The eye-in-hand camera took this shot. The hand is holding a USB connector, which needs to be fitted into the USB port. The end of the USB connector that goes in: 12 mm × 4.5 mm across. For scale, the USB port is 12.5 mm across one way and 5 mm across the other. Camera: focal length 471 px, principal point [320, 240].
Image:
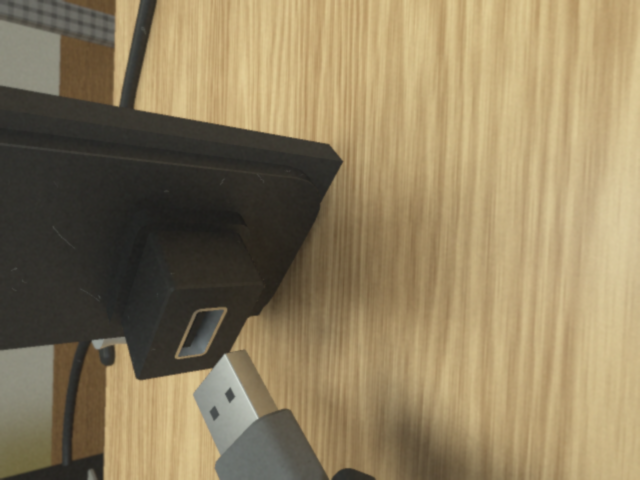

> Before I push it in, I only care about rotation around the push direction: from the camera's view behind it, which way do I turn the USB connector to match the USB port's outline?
Counterclockwise
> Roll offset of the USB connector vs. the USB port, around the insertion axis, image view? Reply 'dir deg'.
cw 9
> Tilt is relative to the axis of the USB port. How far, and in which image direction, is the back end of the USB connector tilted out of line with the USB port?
5° to the right
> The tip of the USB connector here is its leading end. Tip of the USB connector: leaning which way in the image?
Left
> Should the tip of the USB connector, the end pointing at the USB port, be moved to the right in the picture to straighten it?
Yes
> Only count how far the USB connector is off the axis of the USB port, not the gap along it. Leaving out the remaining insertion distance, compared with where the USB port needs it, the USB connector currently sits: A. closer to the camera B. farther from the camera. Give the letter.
B
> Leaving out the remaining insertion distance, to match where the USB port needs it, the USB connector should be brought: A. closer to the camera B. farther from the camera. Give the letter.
A
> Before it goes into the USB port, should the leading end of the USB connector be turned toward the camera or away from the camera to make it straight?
away
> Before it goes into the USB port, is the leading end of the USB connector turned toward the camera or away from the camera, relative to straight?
toward
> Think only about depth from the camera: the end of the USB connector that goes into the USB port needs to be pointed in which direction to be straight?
Away from the camera
